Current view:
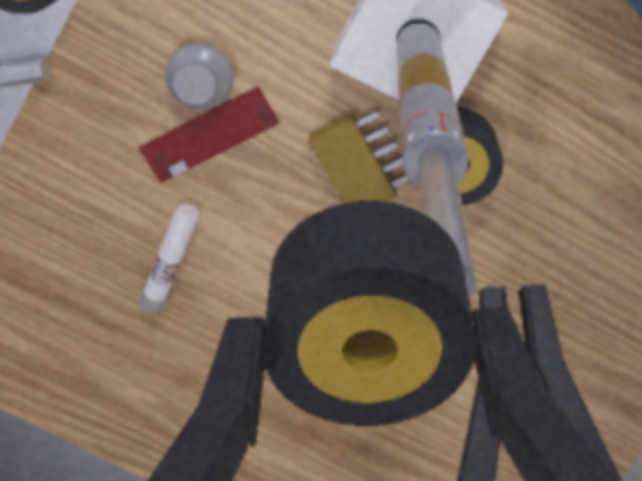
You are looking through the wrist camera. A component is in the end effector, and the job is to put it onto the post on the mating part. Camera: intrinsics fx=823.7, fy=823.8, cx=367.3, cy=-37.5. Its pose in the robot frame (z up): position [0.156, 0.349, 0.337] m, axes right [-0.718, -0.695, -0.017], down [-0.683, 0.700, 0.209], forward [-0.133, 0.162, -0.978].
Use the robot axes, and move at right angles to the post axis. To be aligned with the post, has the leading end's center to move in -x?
yes

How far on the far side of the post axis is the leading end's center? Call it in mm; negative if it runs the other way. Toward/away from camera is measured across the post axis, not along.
-5

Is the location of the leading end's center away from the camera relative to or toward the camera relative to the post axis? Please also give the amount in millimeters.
toward, 5 mm

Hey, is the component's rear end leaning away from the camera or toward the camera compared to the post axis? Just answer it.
away

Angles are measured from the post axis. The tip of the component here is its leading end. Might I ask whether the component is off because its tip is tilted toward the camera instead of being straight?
Yes

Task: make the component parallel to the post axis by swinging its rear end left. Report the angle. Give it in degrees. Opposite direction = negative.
2

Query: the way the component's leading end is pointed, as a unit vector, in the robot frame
[0.16, -0.10, -0.98]

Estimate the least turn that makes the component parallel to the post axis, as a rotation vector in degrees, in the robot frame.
[6, 9, 0]

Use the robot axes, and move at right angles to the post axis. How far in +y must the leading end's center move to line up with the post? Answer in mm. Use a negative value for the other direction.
-9

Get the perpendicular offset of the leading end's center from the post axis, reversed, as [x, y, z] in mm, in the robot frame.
[-14.9, -9.2, 0.0]
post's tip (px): (452, 283)
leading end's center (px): (366, 275)
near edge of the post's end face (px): (451, 261)
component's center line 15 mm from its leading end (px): (369, 337)
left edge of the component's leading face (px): (270, 282)
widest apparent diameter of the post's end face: 48 px
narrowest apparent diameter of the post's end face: 42 px
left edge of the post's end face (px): (428, 284)
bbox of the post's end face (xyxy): [428, 261, 476, 304]
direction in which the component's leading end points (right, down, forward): [-0.03, -0.39, 0.92]
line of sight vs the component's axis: 44°
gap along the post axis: 4 mm
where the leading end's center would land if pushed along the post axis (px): (367, 265)
